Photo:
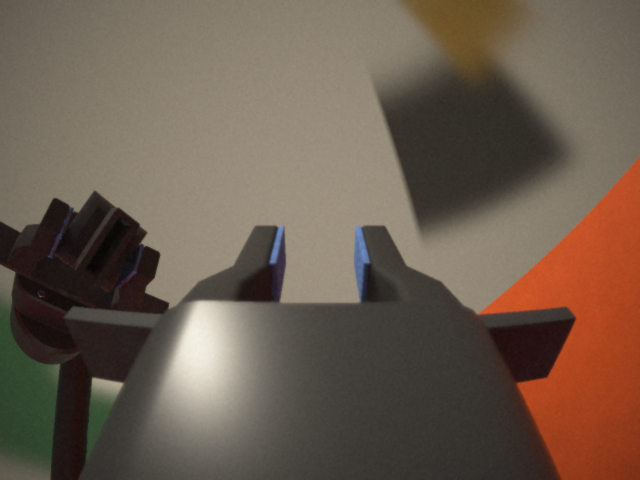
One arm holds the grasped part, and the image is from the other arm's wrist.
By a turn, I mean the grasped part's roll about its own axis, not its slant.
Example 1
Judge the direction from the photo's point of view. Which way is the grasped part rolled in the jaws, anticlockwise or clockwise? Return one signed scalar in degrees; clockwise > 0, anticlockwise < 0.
10
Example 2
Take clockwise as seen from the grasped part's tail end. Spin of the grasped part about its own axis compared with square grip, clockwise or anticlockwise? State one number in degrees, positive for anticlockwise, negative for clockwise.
10
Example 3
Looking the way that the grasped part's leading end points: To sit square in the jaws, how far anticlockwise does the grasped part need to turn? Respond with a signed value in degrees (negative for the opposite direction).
-10
